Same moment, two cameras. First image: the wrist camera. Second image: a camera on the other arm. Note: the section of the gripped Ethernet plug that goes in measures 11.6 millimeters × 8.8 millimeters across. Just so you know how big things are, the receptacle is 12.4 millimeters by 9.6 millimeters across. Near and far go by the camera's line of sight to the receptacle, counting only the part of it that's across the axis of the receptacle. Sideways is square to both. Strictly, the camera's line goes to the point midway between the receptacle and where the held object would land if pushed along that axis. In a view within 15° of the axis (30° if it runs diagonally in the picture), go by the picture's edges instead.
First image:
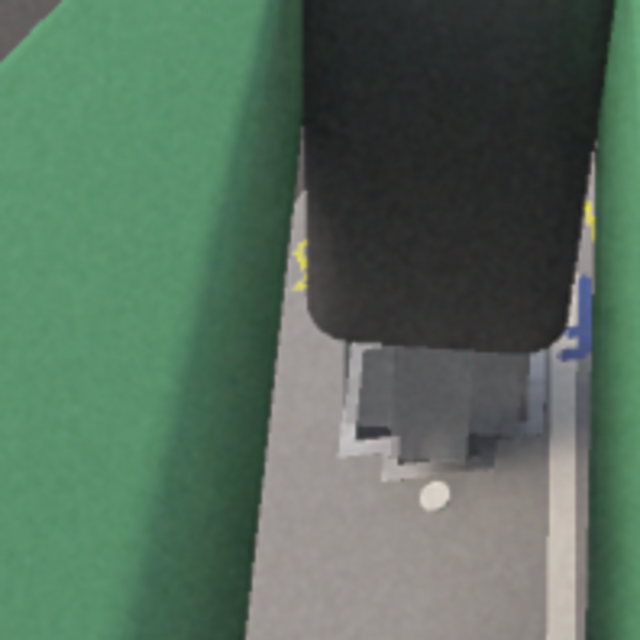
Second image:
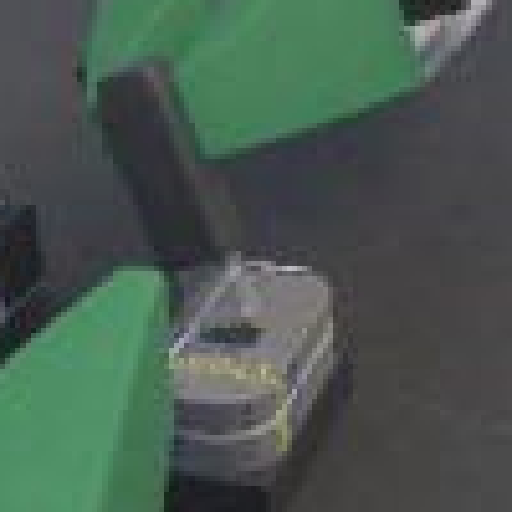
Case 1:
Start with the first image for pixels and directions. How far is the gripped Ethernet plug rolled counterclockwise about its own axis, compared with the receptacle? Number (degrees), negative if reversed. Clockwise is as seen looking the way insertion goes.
-1
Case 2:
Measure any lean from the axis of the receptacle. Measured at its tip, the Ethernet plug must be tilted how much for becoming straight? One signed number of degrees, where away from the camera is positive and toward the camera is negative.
-12°
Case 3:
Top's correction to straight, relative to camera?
12° away from the camera.
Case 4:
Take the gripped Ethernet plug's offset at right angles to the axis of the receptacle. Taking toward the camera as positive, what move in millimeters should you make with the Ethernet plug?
-1.4 mm
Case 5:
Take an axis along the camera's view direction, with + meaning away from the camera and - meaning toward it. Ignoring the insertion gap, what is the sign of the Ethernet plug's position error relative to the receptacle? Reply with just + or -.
-
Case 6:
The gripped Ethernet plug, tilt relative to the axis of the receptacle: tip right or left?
left
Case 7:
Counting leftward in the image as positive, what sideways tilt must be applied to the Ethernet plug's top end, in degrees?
15°
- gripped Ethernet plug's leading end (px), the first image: [432, 387]
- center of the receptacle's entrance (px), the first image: [443, 384]
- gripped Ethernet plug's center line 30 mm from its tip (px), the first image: [449, 125]
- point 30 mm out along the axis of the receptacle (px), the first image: [302, 107]
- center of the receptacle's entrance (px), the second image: [229, 334]
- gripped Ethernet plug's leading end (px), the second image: [232, 321]
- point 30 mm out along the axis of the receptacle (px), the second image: [216, 202]
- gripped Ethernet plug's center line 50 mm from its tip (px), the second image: [140, 95]
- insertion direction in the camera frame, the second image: [0.05, 0.89, 0.46]
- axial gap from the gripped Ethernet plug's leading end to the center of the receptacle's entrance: 2.1 mm
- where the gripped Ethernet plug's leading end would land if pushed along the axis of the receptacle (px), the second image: [232, 330]
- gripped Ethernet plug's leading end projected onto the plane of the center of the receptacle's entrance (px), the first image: [441, 405]
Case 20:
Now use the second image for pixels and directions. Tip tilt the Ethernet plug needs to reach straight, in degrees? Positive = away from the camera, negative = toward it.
+12°
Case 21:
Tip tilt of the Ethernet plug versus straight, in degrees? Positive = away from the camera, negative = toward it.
-12°
